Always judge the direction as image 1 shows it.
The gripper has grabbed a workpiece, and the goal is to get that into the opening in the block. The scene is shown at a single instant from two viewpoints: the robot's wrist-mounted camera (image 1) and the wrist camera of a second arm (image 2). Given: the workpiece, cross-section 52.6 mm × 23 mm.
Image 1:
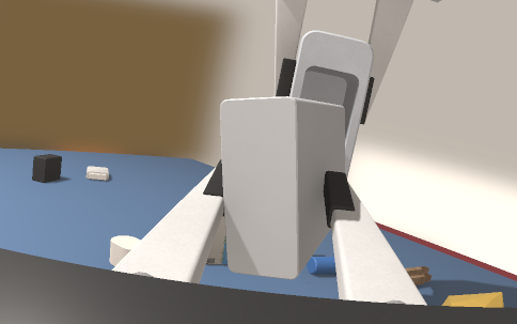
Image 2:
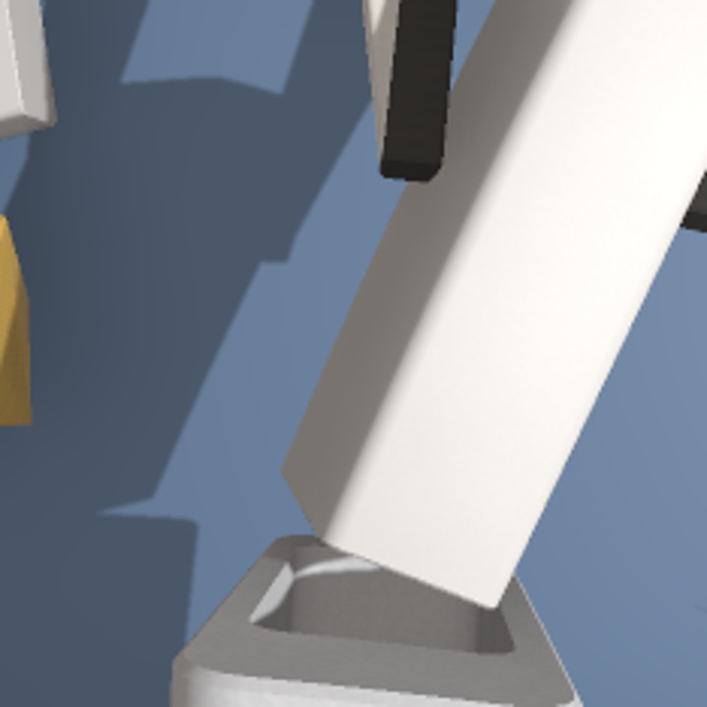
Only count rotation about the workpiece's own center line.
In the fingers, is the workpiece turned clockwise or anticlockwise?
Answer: anticlockwise
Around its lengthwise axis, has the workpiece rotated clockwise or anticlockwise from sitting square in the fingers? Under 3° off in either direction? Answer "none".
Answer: anticlockwise
